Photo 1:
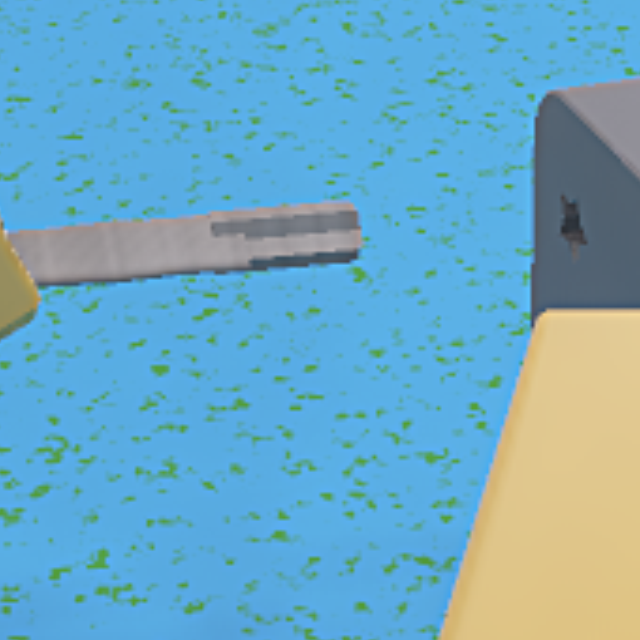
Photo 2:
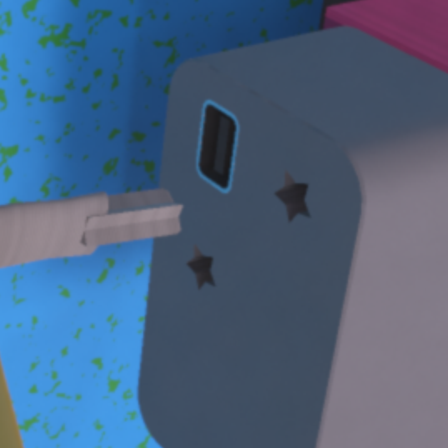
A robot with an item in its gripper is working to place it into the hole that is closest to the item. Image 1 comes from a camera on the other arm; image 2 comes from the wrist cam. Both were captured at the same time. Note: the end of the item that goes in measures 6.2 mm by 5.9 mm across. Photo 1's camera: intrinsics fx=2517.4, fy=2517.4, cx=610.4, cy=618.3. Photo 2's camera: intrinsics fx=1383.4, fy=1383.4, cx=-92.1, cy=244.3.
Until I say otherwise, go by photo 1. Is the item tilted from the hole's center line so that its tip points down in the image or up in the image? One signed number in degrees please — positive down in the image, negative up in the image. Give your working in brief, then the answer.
Tip at [358, 230]
30 mm back along its center line: [51, 257]
If it were straight, that would be at [58, 277]
The difference has a component of 20.9 px up in the image
At about 10.57 px/mm, that's 20.9 / 10.57 = 2.0 mm
Its tail end leans asin(2.0 / 30) = 4° that way, so its tip points down in the image
Final answer: 4

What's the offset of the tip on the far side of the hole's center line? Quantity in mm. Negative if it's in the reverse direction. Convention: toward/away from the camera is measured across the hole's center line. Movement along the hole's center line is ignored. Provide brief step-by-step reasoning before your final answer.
Photo 1: tip at [358, 230], hole at [572, 226]
Photo 2: tip at [170, 212], hole at [293, 197]
Let g be the gap along the axis, d the offset away from photo 1's camera, and s the offset downward in photo 1
s ≈ -3.0 mm
In photo 1 it looks 21.1 mm out along the axis: 0.94 g + 0.35 d = 21.1
In photo 2 it looks -2.2 mm across the axis (down is positive): -0.99 d - 0.15 s = -2.2
Solving: g = 21.5 mm, d = 2.7 mm
Final answer: 2.7

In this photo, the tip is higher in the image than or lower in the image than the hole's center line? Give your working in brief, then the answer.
Tip at [358, 230], hole at [572, 226]
Gap along the axis ≈ 21.6 mm
Pushed straight in, it lands at [558, 198]
Its miss has a component of 29.4 px up in the image
Scale that way ≈ 9.93 px/mm
Offset = 29.4 / 9.93 = 3.0 mm
Final answer: higher

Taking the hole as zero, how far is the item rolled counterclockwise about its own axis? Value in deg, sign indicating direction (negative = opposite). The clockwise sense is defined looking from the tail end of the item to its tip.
-8

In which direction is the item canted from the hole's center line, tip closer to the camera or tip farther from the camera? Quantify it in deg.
closer, 6 degrees

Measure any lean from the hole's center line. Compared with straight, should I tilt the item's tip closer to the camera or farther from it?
Farther from the camera.
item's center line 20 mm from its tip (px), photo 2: [38, 231]
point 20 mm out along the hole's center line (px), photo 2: [171, 230]
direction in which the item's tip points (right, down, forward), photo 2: [0.89, -0.12, 0.44]
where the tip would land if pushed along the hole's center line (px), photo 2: [304, 177]

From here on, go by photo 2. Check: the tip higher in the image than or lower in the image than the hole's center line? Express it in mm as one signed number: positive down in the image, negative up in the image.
-2.2

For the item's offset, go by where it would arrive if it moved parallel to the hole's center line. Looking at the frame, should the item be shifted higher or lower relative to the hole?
Lower
